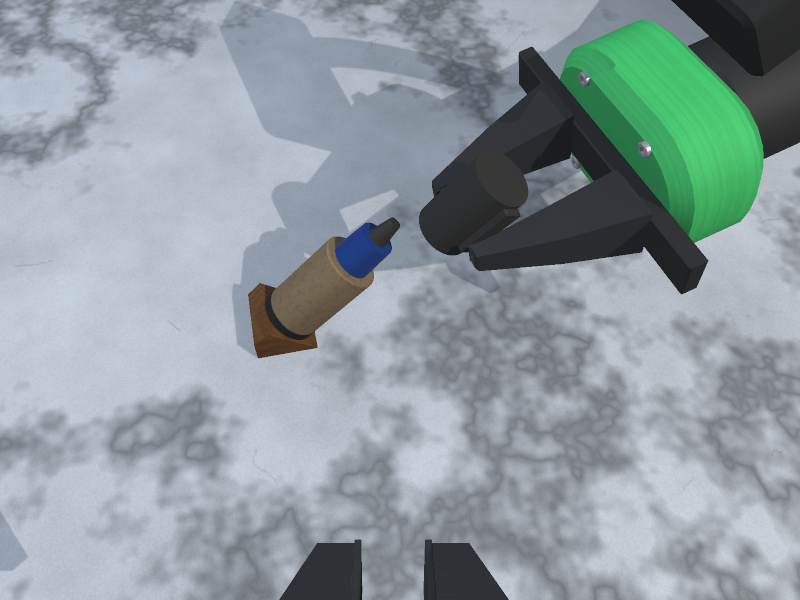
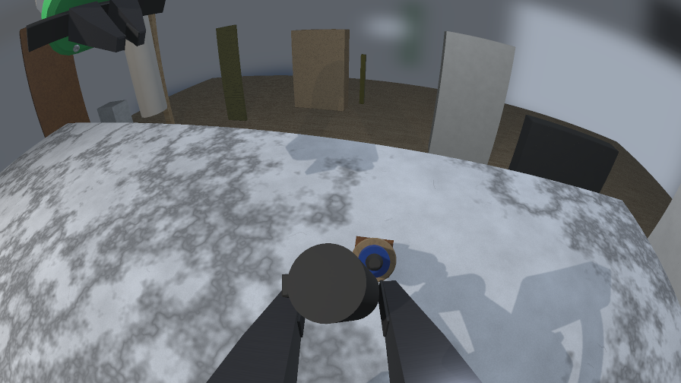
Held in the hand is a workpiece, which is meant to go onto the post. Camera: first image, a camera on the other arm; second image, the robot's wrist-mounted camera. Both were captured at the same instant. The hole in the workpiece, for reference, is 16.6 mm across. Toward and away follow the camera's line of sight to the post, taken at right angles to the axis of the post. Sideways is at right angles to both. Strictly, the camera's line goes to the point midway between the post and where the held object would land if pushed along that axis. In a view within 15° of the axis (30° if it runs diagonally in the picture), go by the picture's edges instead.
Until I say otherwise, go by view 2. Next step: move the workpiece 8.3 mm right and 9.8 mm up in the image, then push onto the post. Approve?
Not yet. Tilt the workpiece's back end 8.2° right and 14.5° down in the image, pivoting on its leading end. Then make that move, and guide it straight on.
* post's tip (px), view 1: (395, 222)
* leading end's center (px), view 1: (443, 229)
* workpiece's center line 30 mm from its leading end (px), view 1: (499, 181)
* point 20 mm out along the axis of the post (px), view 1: (436, 186)
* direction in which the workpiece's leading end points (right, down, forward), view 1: [-0.51, 0.42, 0.75]
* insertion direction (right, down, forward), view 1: [-0.66, 0.53, 0.53]
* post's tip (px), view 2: (374, 263)
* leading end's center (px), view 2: (351, 292)
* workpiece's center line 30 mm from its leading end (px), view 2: (326, 283)
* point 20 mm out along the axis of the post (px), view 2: (375, 268)
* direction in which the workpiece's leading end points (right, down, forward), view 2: [0.25, 0.44, 0.86]
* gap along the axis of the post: 10.7 mm
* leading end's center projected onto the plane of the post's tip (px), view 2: (353, 288)
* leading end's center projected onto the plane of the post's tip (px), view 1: (421, 247)
